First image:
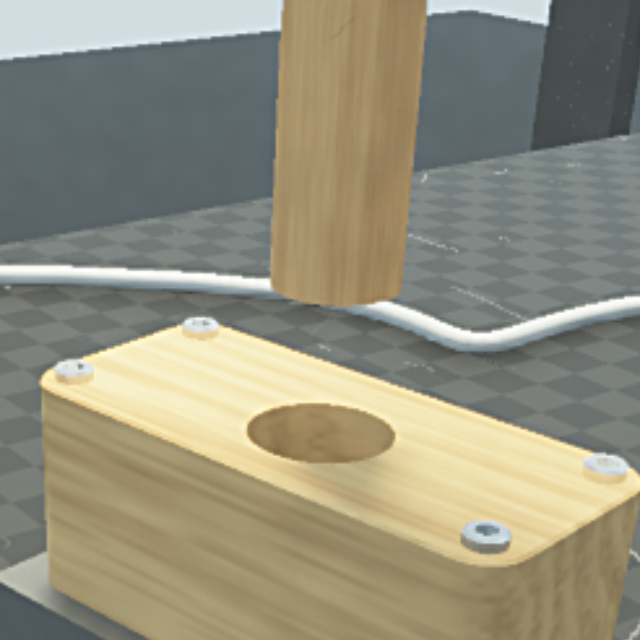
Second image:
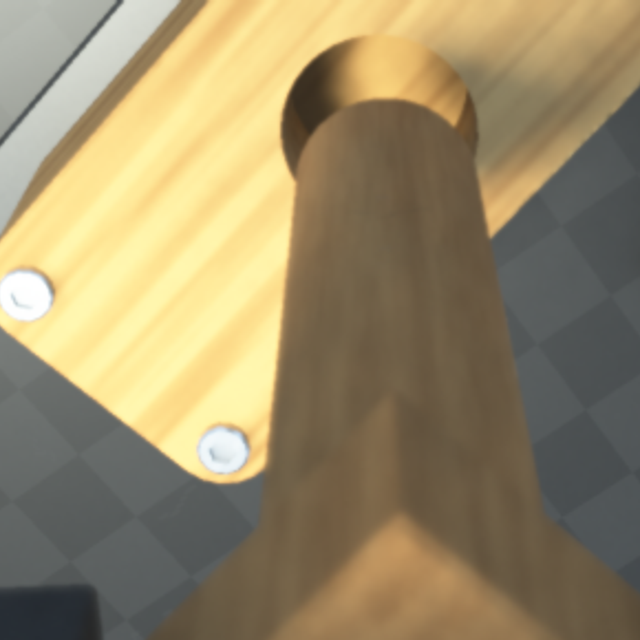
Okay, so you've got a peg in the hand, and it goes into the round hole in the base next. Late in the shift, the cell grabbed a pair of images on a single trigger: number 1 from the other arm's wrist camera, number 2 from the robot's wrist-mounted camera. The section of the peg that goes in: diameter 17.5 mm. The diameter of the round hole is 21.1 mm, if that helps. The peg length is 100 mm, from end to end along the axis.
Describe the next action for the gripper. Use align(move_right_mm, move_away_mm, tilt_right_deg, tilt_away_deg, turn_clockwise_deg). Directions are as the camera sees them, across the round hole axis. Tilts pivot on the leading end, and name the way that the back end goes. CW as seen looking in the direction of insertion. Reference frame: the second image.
align(-0.6, 0.7, 0, 0, 0)
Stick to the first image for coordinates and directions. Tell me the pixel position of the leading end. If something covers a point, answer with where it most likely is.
[335, 284]
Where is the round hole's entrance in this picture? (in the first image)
[320, 432]
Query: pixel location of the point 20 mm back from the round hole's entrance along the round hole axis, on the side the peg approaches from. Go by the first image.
[329, 294]
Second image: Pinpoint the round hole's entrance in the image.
[379, 134]
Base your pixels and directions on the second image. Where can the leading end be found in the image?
[387, 188]
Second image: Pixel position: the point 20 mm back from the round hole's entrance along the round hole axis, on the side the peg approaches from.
[381, 190]
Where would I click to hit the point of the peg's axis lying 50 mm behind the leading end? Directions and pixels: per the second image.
[396, 397]
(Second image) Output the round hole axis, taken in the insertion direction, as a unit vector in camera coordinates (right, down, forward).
[-0.07, -0.47, 0.88]
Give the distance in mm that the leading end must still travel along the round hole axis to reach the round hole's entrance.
21.5 mm
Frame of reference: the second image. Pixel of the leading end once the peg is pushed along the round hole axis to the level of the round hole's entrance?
[385, 128]
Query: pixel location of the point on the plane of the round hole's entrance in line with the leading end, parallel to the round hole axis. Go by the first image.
[325, 433]
